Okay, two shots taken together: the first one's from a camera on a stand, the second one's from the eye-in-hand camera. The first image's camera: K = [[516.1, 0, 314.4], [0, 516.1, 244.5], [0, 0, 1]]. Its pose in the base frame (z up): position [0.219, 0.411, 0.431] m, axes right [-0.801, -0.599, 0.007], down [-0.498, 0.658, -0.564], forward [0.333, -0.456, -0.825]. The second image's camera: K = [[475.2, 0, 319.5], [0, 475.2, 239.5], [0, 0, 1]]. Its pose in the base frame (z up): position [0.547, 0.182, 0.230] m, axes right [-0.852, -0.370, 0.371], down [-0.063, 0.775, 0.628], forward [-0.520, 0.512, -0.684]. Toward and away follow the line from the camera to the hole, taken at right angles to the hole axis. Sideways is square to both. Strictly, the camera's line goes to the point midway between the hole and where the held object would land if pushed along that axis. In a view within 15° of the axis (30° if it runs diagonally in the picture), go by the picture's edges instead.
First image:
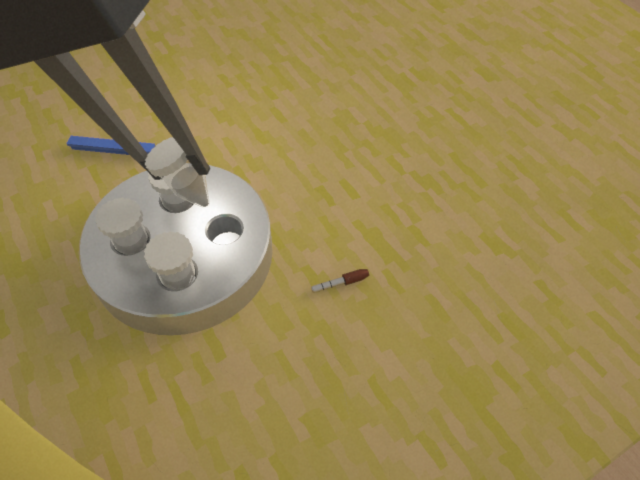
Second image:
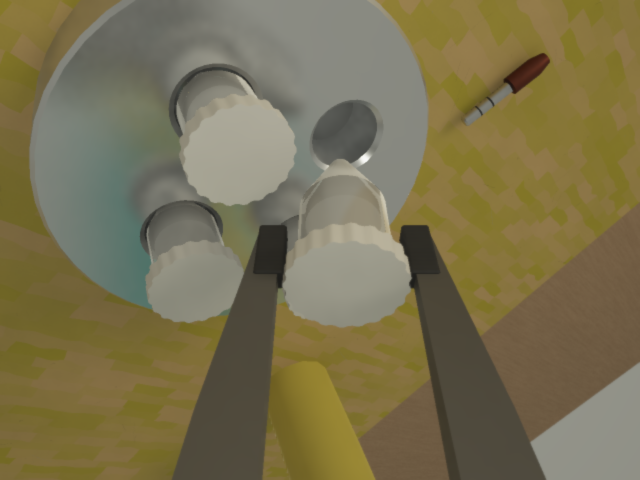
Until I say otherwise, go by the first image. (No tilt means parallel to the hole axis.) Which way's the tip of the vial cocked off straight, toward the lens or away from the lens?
Toward

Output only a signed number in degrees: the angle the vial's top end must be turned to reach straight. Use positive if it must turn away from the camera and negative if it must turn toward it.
-11

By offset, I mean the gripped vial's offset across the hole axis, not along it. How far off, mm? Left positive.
9.8 mm

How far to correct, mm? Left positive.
-9.8 mm

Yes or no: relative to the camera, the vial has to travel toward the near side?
Yes

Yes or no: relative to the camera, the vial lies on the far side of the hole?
Yes

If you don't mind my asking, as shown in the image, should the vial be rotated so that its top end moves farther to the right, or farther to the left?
Its top end should move 19° farther to the right.

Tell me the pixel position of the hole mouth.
(224, 228)

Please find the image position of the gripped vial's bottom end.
(206, 205)

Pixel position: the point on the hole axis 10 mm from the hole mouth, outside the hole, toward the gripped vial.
(222, 221)

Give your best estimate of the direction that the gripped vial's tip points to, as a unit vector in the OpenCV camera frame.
[0.35, 0.60, 0.72]

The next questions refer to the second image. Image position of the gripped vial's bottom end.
(340, 166)

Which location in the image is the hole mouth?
(347, 138)

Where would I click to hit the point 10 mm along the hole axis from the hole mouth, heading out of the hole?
(357, 150)

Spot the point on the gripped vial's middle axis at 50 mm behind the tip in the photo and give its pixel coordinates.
(345, 263)

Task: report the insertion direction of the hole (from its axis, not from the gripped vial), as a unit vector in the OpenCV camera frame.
[-0.37, -0.63, 0.68]

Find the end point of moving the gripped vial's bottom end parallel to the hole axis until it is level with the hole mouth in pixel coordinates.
(316, 136)

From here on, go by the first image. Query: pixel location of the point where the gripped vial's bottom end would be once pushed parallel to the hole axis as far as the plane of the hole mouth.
(210, 222)

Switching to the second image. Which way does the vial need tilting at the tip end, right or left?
Left

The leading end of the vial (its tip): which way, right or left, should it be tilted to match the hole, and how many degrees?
Left, 18°

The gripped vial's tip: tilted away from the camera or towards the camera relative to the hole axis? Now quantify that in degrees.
away, 13°
